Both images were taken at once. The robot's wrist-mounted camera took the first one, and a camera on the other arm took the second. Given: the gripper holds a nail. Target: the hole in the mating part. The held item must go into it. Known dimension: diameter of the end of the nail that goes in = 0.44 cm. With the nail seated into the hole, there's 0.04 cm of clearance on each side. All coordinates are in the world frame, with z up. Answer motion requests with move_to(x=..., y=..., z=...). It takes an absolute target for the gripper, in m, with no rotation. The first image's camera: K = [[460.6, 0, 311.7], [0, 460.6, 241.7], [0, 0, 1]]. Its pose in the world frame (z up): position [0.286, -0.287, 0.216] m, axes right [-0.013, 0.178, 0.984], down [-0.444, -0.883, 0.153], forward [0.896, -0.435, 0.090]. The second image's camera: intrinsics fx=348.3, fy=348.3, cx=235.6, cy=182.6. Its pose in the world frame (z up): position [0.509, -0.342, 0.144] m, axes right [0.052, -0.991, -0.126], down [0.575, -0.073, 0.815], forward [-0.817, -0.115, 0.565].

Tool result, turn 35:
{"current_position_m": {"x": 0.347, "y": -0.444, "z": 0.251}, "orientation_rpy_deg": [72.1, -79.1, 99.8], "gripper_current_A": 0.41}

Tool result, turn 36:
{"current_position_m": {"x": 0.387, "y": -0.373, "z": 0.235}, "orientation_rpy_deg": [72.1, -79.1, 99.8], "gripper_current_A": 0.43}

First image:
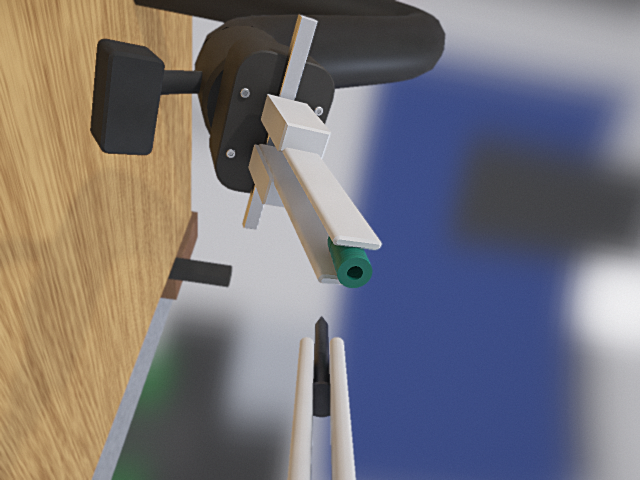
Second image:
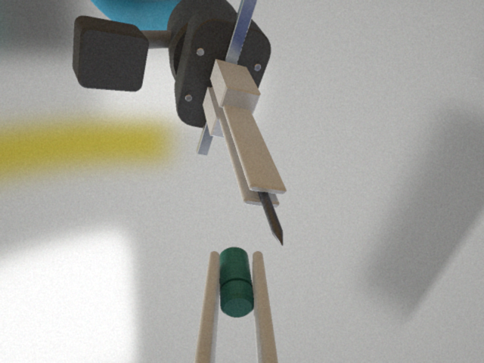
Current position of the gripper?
{"x": 0.387, "y": -0.373, "z": 0.235}
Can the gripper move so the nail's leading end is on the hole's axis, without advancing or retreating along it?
move_to(x=0.388, y=-0.355, z=0.243)
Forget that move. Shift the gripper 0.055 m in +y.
move_to(x=0.387, y=-0.318, z=0.235)
